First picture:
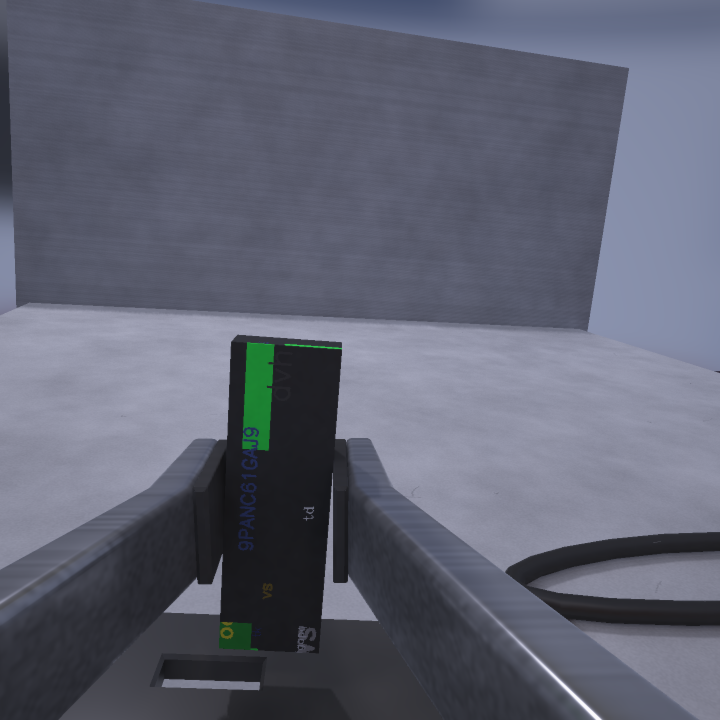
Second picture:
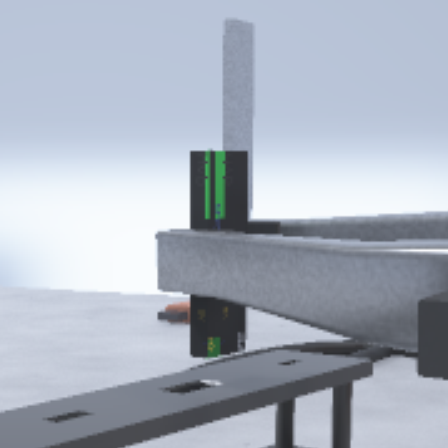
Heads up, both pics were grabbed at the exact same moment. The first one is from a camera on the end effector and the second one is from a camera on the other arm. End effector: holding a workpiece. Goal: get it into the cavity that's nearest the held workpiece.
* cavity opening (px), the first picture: (210, 671)
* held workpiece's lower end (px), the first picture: (270, 639)
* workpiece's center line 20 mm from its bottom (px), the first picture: (278, 517)
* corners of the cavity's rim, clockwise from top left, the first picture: (164, 655), (263, 659), (259, 687), (154, 683)
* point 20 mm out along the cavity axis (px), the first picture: (215, 552)
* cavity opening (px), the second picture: (192, 386)
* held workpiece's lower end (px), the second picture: (218, 353)
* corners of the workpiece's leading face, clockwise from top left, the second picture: (189, 356), (227, 348), (245, 350), (207, 358)
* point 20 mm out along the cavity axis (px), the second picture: (192, 298)
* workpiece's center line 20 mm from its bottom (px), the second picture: (218, 266)
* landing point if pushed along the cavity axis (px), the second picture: (217, 381)
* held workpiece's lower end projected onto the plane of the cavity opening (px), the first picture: (268, 676)
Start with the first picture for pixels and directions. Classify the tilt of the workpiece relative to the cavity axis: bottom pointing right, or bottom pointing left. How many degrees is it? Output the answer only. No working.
0°
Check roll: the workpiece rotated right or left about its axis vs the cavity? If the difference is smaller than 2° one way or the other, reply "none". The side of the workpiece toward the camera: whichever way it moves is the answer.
none
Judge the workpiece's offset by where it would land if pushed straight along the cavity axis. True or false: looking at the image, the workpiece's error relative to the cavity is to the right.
True
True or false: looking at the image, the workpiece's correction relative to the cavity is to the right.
False
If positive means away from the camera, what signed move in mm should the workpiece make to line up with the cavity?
+1.6 mm
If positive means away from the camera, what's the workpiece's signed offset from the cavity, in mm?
-1.6 mm
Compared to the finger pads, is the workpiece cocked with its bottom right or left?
left
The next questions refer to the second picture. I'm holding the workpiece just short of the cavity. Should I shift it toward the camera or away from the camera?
I should shift it toward the camera.
